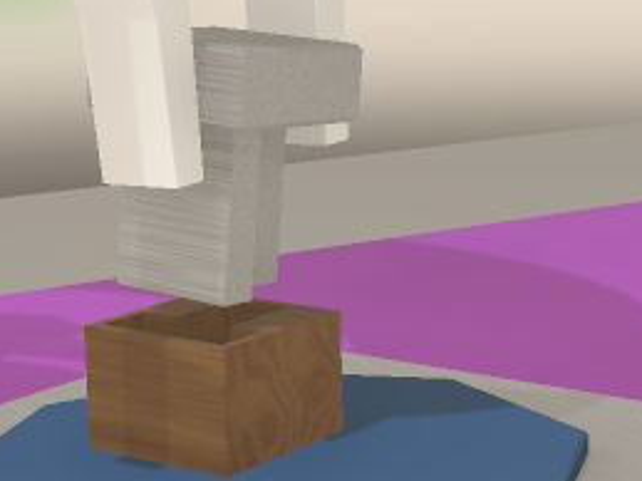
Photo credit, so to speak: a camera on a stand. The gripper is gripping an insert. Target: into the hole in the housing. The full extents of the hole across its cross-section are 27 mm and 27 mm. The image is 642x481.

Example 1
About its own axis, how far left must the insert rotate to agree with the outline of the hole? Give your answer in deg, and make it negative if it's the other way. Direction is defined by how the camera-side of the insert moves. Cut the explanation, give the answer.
2
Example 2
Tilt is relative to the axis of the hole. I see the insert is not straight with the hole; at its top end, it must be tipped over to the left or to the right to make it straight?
It must be tipped to the left.
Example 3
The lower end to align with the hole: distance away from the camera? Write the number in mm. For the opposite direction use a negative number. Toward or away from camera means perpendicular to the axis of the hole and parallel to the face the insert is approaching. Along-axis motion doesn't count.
-2.0
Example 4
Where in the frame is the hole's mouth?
[213, 318]
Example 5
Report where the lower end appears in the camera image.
[214, 285]
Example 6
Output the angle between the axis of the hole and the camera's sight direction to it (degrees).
77 degrees
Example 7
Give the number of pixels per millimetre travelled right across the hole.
5.8
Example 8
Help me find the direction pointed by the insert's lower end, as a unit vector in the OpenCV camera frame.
[-0.07, 0.99, 0.12]
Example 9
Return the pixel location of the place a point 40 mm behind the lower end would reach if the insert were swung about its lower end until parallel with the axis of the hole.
[205, 57]
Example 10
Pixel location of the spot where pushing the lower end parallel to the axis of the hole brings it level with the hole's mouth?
[215, 315]
